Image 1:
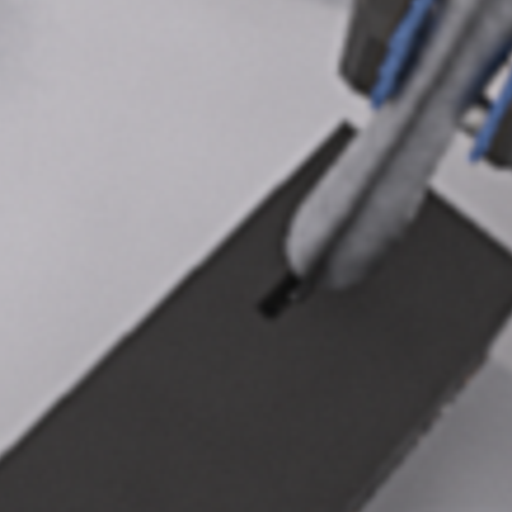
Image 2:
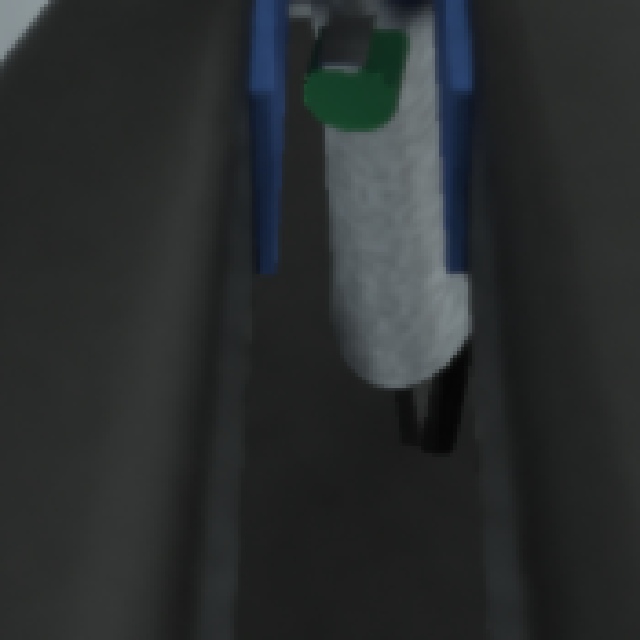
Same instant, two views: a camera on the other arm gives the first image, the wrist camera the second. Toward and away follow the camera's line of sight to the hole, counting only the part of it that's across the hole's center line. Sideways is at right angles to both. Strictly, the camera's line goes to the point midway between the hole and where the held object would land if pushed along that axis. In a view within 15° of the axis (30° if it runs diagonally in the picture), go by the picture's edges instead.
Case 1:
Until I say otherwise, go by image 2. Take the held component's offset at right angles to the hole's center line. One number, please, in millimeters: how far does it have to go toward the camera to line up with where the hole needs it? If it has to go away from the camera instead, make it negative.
-1.6 mm
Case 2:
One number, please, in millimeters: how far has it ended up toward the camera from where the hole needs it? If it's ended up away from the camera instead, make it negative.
+1.6 mm
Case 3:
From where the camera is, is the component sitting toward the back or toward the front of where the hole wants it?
front
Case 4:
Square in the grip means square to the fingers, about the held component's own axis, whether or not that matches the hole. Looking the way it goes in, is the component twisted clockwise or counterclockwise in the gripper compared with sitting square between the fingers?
It's twisted clockwise in the gripper.
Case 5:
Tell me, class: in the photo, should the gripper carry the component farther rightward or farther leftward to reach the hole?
It should carry it farther rightward.
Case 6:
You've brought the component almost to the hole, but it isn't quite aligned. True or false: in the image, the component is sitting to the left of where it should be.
True
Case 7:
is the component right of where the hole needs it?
no
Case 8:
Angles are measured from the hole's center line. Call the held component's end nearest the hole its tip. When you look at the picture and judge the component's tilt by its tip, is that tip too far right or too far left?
The tip is too far right.
